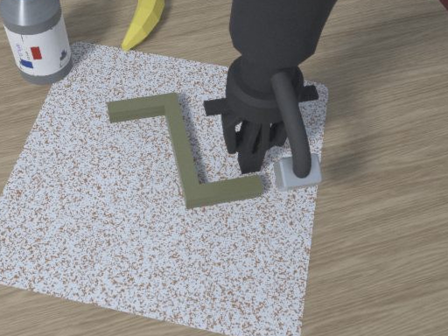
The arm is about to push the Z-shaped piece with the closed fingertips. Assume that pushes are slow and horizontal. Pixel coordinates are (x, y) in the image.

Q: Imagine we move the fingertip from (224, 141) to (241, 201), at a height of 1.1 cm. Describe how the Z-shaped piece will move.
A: It slides, and turns clockwise by about 10° (seen from above).

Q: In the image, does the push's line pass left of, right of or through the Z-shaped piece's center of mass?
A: Right of it

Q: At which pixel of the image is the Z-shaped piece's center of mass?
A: (181, 147)

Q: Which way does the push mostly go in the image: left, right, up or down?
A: down
